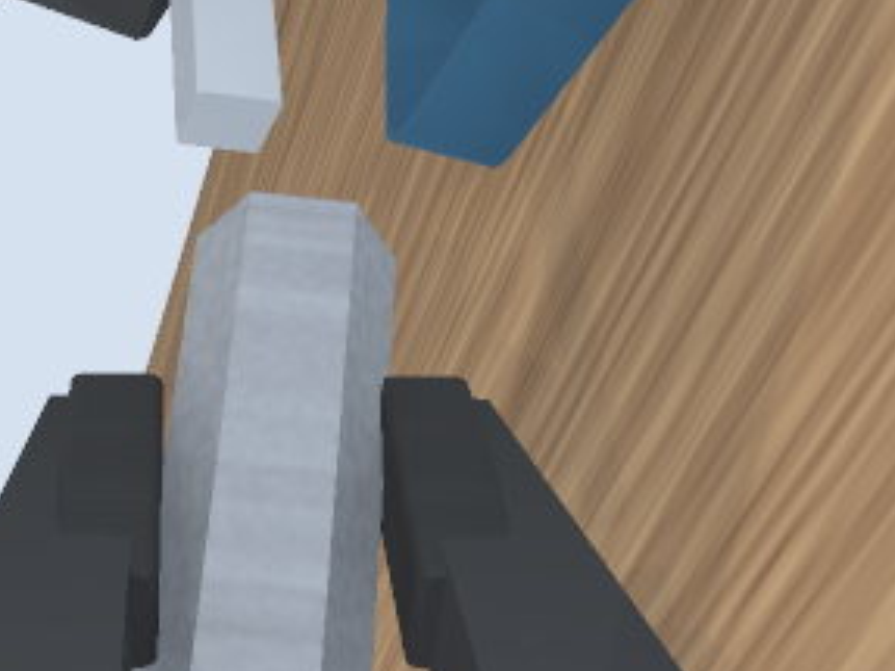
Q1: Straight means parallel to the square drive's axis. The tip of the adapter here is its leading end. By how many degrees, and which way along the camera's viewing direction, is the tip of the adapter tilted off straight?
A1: 4° away from the camera
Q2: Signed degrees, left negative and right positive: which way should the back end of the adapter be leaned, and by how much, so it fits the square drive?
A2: +9°
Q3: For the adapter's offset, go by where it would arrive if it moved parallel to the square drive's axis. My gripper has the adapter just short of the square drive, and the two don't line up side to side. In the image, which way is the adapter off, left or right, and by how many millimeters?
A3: Right, 4 mm
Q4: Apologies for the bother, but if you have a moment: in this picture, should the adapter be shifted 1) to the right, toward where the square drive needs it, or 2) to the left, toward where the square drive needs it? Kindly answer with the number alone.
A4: 2
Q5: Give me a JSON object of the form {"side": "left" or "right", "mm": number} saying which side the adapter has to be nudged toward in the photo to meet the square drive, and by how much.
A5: {"side": "left", "mm": 4}
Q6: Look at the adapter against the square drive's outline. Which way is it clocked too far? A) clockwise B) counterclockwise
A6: B
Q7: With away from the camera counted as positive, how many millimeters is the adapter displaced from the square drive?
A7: 1 mm
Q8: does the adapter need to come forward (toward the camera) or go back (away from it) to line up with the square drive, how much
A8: forward, 1 mm
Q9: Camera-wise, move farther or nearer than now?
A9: Nearer
